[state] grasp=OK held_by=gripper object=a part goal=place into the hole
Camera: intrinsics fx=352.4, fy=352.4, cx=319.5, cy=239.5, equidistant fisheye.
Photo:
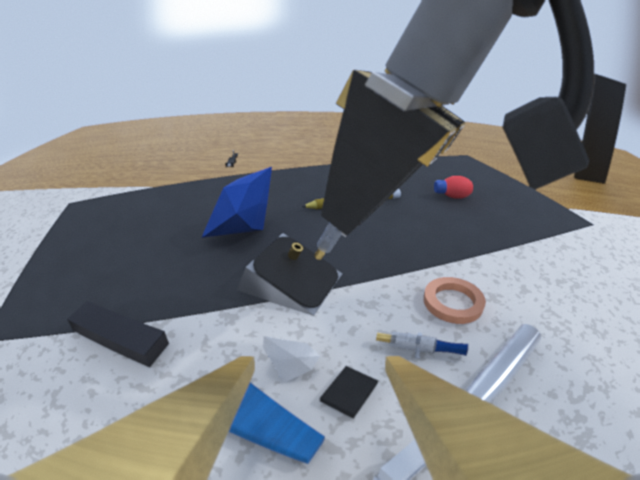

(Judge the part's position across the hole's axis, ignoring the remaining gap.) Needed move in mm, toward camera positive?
-23.4 mm

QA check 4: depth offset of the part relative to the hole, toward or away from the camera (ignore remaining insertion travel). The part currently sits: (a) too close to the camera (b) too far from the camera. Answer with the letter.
a
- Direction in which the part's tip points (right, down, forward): [-0.41, 0.70, 0.59]
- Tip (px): (318, 256)
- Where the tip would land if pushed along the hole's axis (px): (305, 278)
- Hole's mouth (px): (297, 246)
